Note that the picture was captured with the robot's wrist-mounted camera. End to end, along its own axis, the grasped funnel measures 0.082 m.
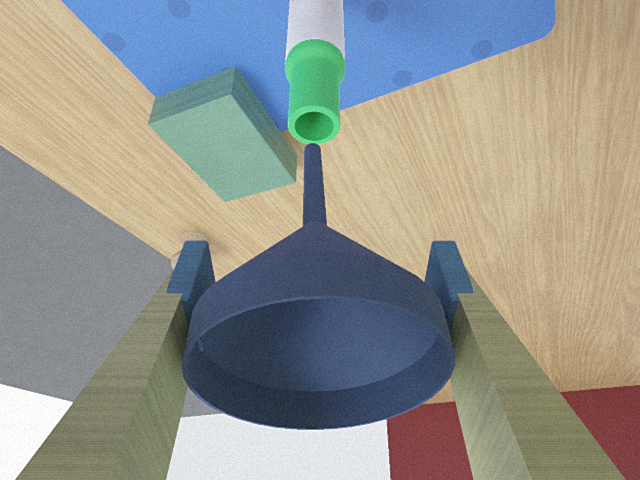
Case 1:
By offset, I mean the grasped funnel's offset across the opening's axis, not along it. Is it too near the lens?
Yes
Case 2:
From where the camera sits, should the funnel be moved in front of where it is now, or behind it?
behind
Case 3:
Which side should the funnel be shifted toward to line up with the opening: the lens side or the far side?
the far side
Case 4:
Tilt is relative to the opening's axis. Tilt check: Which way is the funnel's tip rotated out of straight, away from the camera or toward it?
The tip is rotated 12.1° away from the camera.
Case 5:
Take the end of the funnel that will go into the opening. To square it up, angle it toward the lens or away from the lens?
Toward the lens
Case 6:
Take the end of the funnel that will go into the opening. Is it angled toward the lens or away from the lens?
Away from the lens
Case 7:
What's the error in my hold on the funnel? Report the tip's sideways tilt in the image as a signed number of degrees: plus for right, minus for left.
-1.7°
